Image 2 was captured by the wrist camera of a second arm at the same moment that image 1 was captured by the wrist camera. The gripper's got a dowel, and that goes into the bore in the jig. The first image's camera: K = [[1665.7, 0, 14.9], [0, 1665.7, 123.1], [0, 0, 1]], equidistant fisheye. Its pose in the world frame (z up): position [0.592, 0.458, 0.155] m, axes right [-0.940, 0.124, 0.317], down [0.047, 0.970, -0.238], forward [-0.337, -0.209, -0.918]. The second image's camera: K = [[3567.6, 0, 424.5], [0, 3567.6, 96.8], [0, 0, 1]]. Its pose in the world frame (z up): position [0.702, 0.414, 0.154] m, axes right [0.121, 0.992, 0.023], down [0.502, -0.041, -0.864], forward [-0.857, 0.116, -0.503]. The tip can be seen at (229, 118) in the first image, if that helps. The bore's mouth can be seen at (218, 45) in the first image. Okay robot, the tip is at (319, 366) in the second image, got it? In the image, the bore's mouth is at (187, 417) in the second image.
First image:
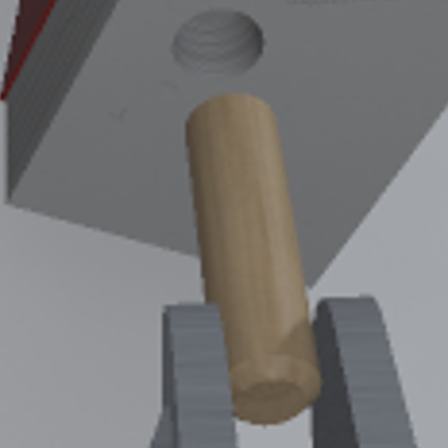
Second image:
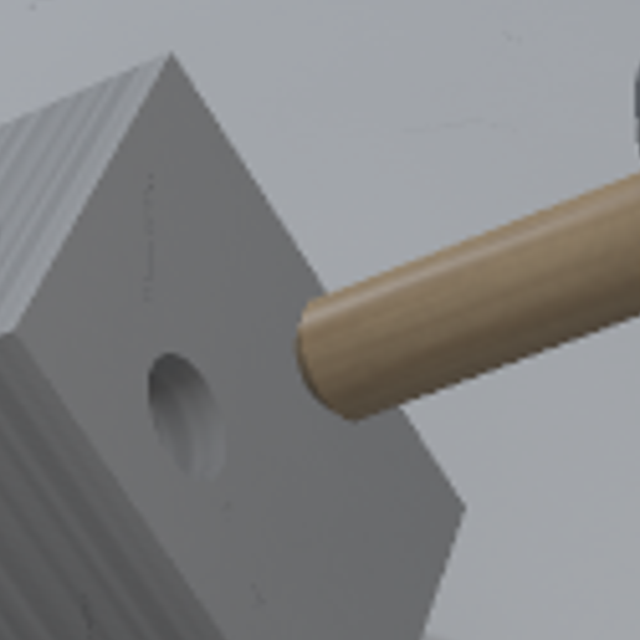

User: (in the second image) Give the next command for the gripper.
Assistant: It's lined up and straight, so push it straight in.
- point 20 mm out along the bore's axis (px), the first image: (242, 207)
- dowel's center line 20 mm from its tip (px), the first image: (255, 298)
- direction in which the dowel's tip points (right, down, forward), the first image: [-0.01, -0.67, 0.74]
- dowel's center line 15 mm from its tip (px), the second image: (536, 283)
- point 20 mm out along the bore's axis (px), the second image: (469, 309)
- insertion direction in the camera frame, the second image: [-0.84, 0.35, 0.41]
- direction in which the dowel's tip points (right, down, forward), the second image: [-0.84, 0.35, 0.41]
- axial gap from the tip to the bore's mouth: 9.6 mm
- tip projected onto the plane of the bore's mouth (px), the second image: (187, 417)
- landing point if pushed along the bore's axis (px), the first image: (218, 45)
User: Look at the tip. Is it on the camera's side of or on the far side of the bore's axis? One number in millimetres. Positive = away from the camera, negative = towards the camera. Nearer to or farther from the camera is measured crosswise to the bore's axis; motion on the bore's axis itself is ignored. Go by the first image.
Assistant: 0.0
